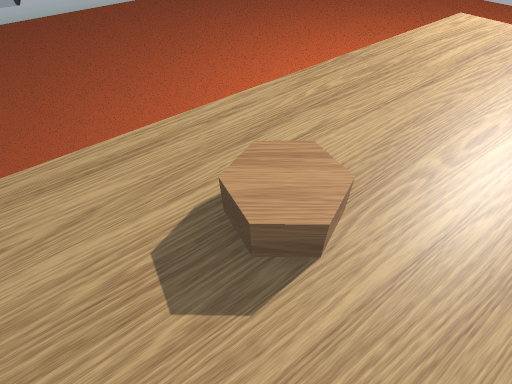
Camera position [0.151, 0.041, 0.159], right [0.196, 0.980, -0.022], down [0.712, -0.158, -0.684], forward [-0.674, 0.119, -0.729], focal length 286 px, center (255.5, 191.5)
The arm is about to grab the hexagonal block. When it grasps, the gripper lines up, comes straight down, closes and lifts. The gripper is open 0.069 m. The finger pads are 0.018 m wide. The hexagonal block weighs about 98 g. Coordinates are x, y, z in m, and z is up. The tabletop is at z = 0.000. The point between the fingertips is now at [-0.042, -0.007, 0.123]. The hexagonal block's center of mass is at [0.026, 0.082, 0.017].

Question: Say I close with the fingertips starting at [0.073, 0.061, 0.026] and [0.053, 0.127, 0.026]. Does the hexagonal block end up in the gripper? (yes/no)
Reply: no
